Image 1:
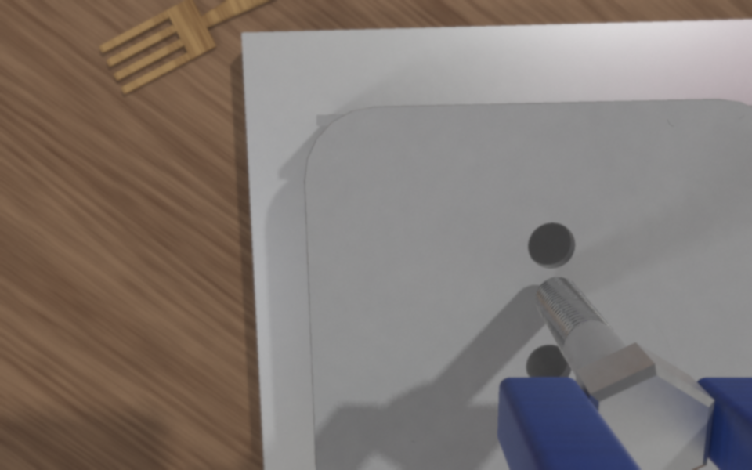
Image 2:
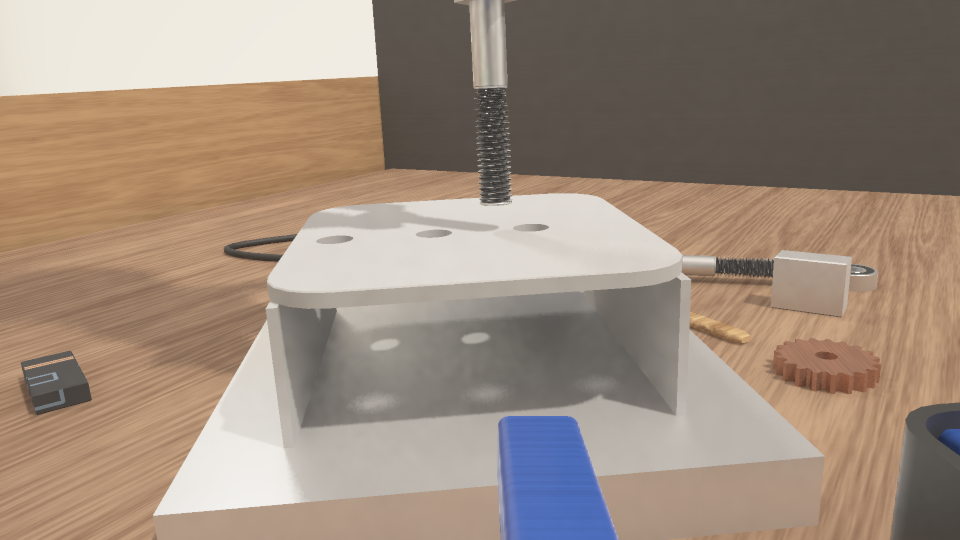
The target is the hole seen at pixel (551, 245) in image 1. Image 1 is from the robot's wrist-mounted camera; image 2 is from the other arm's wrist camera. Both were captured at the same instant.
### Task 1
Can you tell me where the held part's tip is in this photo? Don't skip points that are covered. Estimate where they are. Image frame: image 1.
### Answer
[557, 297]
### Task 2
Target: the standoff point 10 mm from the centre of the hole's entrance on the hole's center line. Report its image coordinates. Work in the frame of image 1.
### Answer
[559, 252]
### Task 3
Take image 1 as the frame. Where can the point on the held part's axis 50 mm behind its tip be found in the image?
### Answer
[604, 365]
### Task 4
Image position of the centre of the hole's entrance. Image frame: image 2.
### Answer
[530, 227]
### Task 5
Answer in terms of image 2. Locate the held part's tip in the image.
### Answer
[496, 203]
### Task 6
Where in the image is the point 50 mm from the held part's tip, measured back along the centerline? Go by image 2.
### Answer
[489, 56]
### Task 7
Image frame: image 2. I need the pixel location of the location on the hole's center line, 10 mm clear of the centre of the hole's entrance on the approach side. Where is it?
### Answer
[530, 199]
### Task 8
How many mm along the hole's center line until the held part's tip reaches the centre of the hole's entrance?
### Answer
9.3 mm
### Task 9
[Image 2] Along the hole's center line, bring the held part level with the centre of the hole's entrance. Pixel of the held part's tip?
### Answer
[496, 229]
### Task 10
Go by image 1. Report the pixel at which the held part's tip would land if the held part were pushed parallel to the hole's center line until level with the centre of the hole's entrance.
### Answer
[549, 288]
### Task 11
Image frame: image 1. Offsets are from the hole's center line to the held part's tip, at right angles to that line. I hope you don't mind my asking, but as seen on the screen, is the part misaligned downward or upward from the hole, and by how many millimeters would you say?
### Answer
Downward, 12.2 mm
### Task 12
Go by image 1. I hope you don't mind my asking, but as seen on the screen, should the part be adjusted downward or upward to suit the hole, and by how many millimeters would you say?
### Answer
Upward, 12.2 mm
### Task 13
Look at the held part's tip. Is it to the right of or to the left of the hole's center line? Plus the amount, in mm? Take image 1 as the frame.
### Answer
0.0 mm
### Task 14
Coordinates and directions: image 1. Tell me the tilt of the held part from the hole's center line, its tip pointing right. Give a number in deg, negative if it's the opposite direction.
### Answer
2
